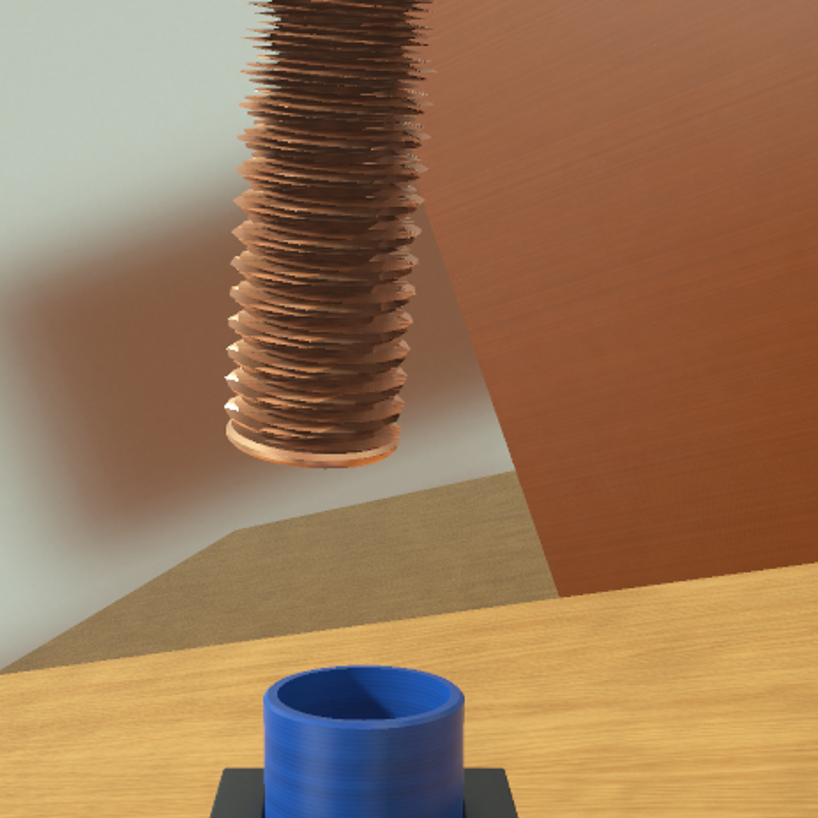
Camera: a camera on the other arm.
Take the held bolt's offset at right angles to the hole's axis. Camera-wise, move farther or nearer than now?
Farther
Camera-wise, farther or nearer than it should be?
Nearer
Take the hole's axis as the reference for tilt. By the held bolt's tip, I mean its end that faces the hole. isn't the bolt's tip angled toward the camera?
no
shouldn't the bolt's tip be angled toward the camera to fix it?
yes
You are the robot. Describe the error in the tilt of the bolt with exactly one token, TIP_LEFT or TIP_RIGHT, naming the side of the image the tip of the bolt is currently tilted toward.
TIP_LEFT
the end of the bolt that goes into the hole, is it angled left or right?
left
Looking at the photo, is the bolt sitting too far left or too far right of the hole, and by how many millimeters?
Too far left, 5 mm
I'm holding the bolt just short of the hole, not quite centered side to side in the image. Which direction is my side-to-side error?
Leftward.
